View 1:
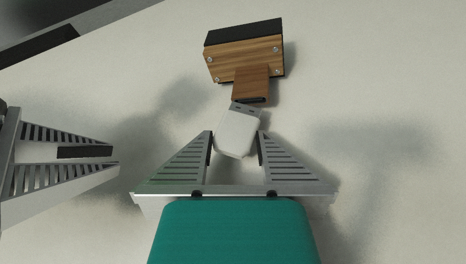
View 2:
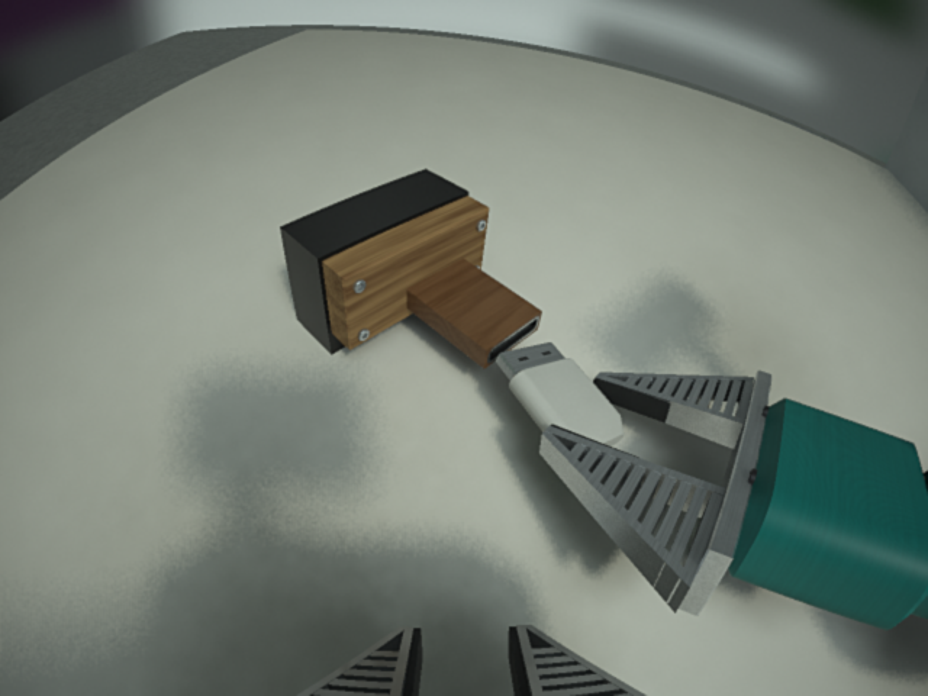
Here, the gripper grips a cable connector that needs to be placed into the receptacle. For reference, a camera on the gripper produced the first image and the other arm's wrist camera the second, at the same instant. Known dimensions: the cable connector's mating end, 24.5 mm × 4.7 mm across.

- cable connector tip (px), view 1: (246, 106)
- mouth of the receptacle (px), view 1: (249, 101)
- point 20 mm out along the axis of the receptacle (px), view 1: (248, 120)
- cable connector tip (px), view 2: (524, 351)
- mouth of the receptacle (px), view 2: (514, 339)
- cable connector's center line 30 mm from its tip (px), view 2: (578, 417)
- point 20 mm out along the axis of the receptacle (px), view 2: (559, 372)
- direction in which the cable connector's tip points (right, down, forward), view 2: [-0.50, -0.68, 0.53]
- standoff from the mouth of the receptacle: 0.0064 m
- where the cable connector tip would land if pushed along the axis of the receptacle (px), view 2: (510, 340)
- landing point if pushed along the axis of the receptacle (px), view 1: (247, 100)

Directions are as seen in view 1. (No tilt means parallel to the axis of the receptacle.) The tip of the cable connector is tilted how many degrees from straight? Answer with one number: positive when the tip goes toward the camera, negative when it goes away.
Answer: +5.9°

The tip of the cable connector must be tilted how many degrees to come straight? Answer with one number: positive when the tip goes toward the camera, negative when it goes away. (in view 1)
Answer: -5.9°

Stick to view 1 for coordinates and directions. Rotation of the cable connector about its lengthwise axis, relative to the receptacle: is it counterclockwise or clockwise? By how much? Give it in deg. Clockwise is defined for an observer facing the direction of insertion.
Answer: clockwise, 13.1°

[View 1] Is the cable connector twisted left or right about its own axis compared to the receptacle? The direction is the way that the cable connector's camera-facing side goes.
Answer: right

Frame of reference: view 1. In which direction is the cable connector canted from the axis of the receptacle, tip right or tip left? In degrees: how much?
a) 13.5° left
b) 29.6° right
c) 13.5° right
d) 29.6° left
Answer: c

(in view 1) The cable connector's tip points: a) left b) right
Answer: b

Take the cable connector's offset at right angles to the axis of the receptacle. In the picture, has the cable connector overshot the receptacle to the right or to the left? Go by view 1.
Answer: It has overshot to the left.

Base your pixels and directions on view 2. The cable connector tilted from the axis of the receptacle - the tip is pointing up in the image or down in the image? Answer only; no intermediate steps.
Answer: up

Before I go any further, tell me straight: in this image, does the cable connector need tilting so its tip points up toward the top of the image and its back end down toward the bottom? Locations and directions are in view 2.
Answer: No
